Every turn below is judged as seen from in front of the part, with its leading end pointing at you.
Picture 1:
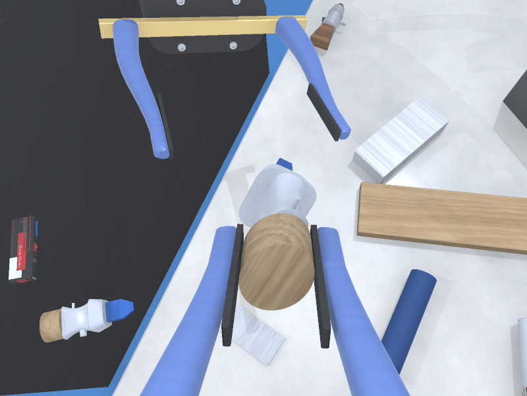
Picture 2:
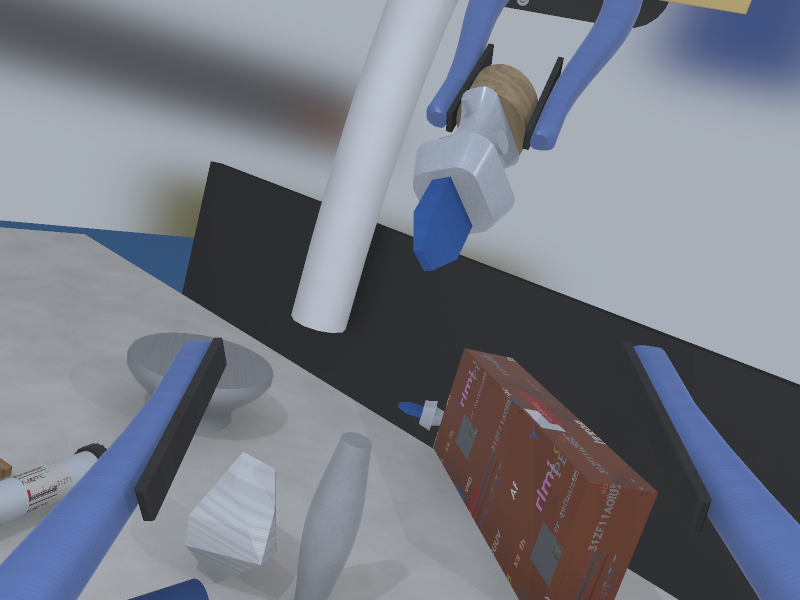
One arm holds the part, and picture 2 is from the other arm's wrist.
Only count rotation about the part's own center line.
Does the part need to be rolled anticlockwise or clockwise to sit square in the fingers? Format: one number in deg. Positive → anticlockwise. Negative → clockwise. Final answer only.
-27
